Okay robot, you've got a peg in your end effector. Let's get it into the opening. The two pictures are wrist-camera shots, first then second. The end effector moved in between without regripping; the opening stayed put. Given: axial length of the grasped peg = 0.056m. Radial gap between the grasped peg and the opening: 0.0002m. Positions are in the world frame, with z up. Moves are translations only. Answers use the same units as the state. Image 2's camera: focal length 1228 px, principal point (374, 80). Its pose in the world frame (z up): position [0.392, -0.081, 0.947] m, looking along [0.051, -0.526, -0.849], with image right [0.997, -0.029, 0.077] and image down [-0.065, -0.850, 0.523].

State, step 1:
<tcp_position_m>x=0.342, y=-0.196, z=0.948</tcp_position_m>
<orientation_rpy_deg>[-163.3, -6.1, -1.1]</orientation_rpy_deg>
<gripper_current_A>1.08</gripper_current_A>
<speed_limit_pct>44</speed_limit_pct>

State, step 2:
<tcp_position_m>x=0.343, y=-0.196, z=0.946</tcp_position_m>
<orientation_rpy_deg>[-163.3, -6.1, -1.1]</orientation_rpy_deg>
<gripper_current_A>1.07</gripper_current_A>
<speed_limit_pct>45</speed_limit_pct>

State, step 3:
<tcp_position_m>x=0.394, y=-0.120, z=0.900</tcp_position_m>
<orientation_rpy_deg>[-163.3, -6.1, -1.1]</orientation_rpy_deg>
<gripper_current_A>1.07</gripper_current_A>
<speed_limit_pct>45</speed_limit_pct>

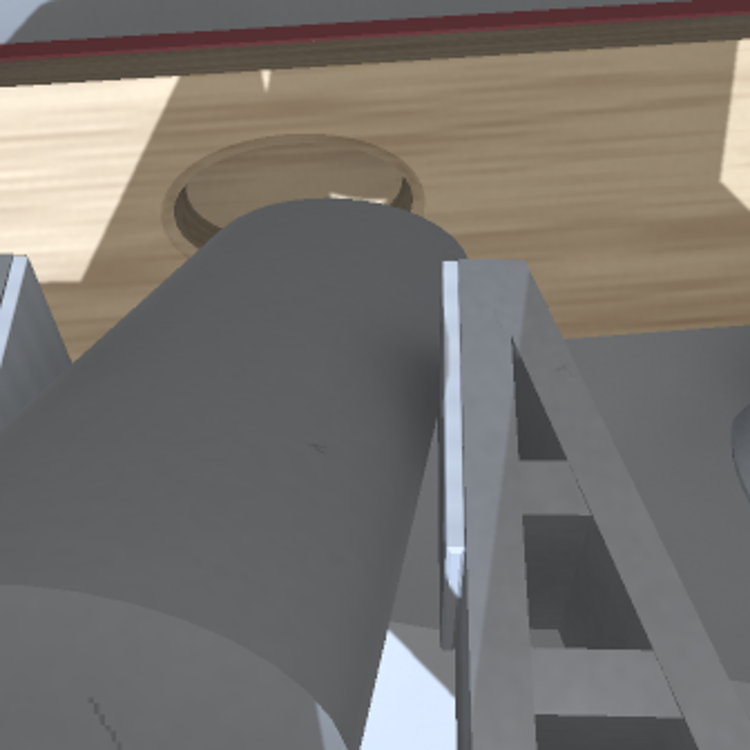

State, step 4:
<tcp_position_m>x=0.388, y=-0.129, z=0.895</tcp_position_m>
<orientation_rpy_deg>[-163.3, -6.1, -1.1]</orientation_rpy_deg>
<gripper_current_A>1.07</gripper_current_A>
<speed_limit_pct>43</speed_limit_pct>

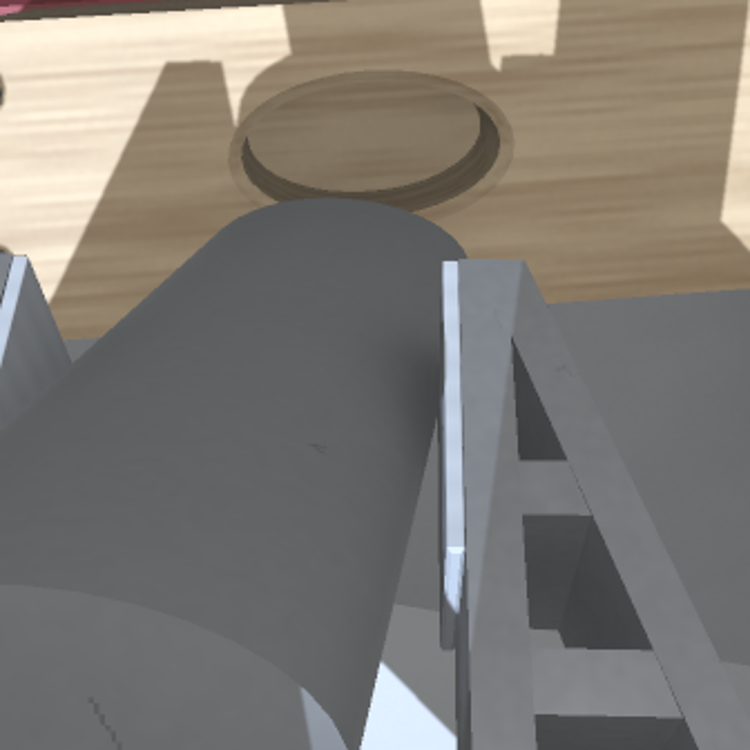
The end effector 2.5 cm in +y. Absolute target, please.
x=0.388, y=-0.104, z=0.895
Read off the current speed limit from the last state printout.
43%
